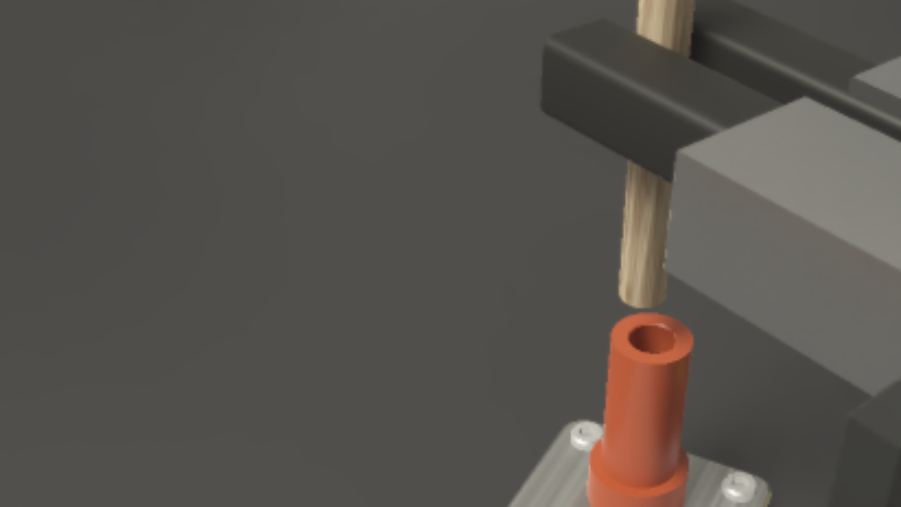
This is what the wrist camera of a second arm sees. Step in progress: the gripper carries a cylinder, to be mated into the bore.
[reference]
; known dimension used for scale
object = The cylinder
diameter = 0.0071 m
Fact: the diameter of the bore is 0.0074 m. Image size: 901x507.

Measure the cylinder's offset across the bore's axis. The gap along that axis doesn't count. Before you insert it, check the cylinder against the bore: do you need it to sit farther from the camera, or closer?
Farther
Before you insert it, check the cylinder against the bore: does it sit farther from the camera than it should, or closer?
Closer
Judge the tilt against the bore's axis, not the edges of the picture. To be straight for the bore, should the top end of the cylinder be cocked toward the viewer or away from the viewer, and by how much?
Away from the viewer, 3°
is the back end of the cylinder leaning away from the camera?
no
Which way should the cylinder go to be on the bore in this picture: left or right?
right
